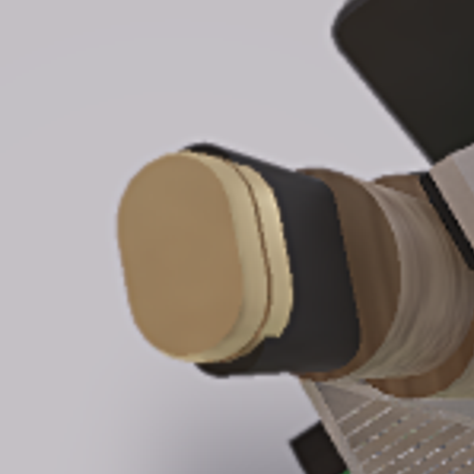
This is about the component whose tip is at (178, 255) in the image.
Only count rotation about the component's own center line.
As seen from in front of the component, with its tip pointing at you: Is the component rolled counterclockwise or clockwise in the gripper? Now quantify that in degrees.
clockwise, 19 deg
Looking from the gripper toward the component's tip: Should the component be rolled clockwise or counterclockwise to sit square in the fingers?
clockwise
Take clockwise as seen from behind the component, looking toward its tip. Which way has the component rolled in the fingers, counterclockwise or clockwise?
counterclockwise
